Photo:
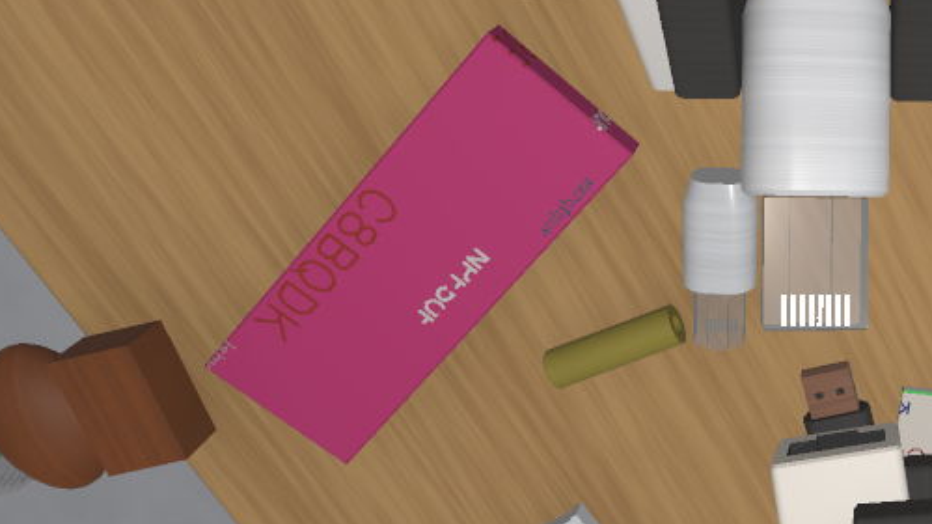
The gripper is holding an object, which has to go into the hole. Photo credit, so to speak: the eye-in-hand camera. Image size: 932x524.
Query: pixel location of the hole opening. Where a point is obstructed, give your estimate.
[836, 442]
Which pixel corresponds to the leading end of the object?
[812, 327]
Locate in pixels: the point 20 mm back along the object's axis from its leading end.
[815, 151]
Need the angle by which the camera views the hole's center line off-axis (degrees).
78
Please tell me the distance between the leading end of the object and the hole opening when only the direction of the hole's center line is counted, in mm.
15.3
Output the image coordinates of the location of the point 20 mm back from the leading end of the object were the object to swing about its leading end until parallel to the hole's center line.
[786, 153]
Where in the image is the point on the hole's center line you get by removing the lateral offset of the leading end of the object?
[817, 318]
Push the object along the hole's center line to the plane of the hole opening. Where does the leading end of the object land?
[833, 459]
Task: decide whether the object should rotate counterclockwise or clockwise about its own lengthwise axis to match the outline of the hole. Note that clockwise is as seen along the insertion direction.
Clockwise
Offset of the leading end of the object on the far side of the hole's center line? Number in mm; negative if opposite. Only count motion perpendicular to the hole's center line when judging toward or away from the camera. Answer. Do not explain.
-9.2
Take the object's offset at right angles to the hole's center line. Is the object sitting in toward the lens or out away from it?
in
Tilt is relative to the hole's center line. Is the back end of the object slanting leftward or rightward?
It slants rightward.
